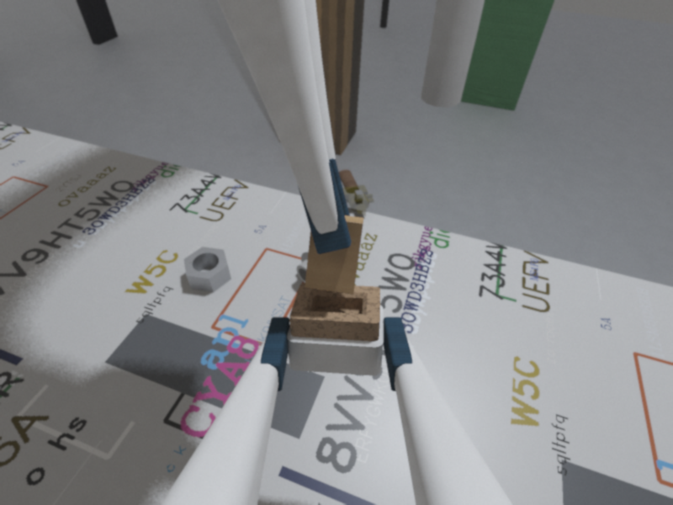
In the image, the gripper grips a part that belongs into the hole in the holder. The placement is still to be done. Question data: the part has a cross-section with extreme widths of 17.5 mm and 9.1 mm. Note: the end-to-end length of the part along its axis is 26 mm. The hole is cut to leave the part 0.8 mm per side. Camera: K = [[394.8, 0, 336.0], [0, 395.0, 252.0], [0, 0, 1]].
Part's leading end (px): [330, 286]
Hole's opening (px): [337, 301]
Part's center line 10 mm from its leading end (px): [333, 260]
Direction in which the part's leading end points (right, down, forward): [-0.11, 0.95, 0.29]
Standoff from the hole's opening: 6.3 mm
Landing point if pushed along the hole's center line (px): [330, 300]
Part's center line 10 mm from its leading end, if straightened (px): [330, 262]

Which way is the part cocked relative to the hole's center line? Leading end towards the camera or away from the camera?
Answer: Towards

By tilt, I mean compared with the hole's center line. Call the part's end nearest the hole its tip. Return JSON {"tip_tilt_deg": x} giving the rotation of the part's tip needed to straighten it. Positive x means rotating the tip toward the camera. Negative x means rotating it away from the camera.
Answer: {"tip_tilt_deg": -10}

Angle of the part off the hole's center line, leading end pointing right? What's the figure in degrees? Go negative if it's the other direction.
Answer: -7

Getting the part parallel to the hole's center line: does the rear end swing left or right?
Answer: Left
